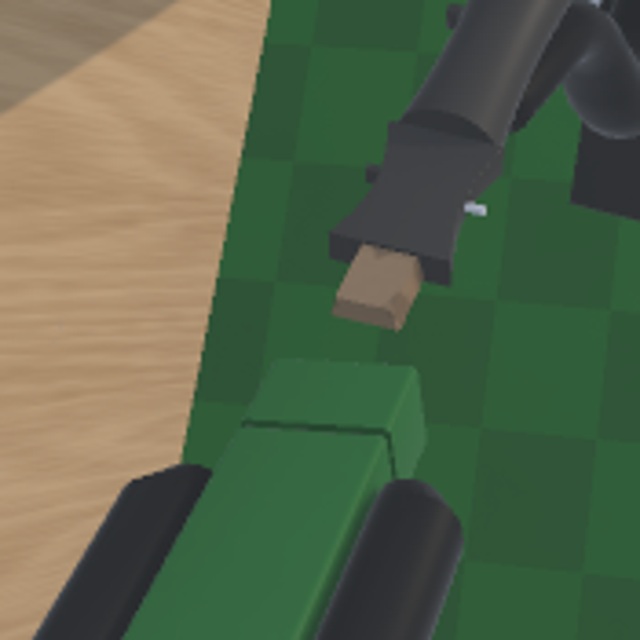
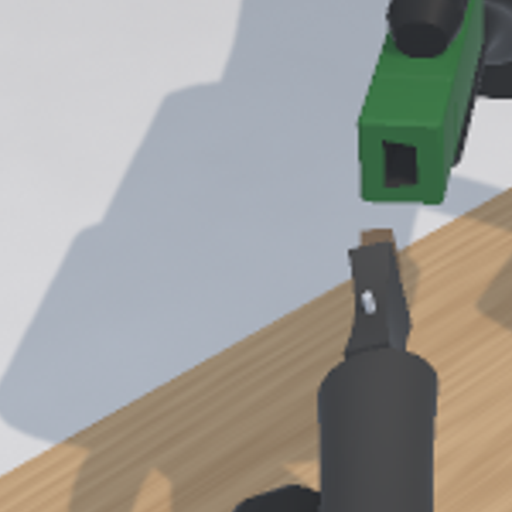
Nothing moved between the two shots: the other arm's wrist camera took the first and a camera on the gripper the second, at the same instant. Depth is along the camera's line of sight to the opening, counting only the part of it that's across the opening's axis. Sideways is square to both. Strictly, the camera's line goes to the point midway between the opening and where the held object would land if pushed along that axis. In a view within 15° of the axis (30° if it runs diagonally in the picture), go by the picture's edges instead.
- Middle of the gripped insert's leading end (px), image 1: (364, 313)
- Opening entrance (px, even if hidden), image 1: (352, 397)
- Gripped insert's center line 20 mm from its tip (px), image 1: (461, 115)
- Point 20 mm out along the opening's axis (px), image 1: (442, 210)
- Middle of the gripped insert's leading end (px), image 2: (381, 249)
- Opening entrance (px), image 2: (400, 165)
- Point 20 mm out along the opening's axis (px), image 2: (350, 340)
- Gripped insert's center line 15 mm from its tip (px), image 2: (379, 377)
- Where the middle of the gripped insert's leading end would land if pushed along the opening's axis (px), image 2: (400, 182)
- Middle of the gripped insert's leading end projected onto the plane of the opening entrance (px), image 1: (322, 395)

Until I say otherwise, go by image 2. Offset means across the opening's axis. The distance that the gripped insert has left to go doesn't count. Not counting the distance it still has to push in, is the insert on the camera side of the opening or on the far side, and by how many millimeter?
On the far side, 2 mm.

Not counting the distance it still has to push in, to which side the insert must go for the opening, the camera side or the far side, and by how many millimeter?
To the camera side, 2 mm.

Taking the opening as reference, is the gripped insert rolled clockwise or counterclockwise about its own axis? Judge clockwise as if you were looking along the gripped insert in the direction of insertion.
Counterclockwise

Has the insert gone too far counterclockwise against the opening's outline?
Yes

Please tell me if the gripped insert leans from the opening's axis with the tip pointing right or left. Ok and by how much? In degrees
10 degrees left

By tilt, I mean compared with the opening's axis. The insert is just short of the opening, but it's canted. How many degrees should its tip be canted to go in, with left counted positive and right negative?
-10°

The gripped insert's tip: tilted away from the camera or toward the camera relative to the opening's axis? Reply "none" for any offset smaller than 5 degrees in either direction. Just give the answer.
Away

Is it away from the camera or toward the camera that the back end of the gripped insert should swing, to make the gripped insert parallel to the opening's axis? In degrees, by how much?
7 degrees away
